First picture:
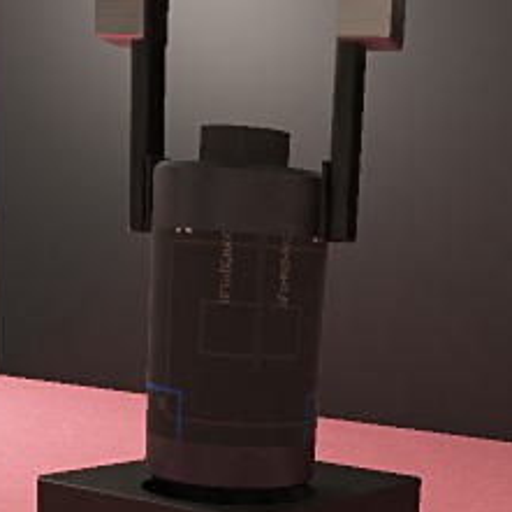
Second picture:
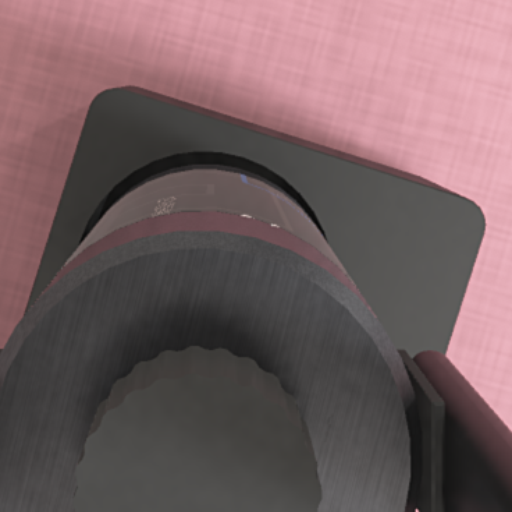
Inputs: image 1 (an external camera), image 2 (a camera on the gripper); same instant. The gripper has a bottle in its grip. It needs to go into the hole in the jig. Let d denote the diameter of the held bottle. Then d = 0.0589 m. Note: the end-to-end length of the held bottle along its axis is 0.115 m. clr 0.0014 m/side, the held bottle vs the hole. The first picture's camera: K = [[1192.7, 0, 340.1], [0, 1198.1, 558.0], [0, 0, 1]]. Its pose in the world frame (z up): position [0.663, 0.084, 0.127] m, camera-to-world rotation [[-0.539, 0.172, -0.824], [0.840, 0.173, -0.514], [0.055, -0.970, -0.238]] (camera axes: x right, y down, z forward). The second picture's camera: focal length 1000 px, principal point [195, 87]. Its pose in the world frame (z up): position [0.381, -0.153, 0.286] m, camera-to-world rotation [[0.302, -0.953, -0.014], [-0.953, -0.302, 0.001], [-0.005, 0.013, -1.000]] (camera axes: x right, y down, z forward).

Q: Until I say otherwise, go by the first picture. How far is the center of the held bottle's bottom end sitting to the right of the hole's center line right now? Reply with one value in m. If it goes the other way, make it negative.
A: 0.000
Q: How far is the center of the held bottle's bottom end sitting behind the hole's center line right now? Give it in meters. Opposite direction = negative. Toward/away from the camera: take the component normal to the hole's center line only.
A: +0.001
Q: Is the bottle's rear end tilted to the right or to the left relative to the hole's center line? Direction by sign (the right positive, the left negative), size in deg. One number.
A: +0.7
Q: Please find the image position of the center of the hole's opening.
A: [229, 487]
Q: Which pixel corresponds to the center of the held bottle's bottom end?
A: [229, 476]
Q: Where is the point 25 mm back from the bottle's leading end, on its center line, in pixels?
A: [232, 405]
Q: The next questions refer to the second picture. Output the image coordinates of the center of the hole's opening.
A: [203, 281]
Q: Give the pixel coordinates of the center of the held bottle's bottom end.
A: [206, 289]
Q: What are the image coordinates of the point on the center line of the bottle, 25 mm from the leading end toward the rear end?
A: [205, 315]
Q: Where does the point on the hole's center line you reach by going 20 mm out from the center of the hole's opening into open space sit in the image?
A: [204, 300]
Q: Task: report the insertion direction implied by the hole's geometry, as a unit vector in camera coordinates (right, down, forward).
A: [0.01, -0.01, 1.00]
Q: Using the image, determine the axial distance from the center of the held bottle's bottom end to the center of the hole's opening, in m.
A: 0.004
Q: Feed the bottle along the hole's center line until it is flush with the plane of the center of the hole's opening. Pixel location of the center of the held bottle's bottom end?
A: [206, 286]
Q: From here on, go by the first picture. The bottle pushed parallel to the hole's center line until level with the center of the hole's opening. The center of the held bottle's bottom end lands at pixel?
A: [229, 486]
